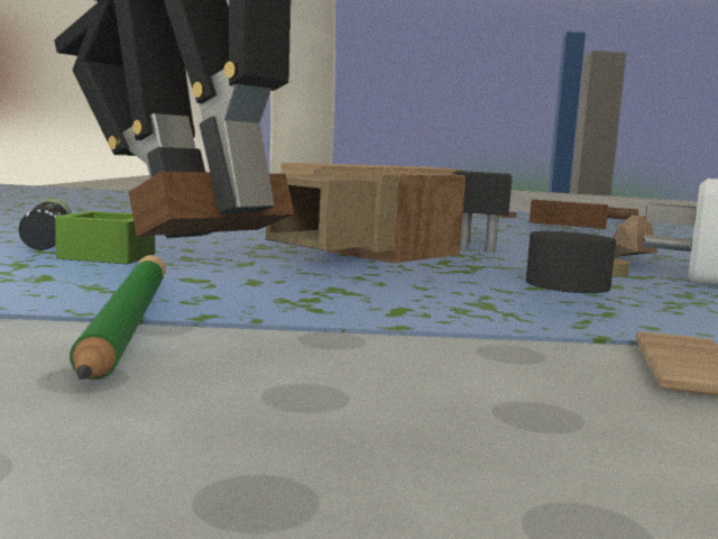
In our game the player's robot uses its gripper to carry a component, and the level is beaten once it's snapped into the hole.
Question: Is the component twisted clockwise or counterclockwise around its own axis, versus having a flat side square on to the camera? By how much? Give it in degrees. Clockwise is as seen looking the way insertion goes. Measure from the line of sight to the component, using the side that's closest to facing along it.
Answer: 16 degrees counterclockwise
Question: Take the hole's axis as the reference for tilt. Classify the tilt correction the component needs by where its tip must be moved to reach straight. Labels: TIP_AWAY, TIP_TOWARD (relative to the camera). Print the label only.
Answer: TIP_AWAY
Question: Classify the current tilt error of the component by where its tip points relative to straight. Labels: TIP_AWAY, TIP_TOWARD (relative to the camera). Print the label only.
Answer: TIP_TOWARD
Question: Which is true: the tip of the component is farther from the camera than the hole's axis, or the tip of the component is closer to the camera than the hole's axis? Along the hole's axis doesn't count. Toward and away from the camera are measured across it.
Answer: Farther
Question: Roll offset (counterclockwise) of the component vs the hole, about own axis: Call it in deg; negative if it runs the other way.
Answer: 22
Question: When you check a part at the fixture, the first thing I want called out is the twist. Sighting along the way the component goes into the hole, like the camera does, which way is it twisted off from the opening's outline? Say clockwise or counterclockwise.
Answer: counterclockwise
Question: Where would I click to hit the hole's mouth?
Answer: (294, 211)
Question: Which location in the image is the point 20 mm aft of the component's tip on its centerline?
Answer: (223, 203)
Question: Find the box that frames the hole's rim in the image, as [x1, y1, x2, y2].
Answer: [270, 182, 321, 241]
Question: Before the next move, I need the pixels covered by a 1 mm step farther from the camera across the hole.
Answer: 2.1
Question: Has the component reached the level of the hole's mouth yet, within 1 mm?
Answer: No
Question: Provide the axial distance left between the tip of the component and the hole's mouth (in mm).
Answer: 7.7
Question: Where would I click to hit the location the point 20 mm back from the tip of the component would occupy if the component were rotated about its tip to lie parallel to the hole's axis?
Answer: (226, 203)
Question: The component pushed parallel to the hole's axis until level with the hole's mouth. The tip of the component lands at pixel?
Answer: (287, 201)
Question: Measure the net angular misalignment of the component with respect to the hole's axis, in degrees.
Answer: 4
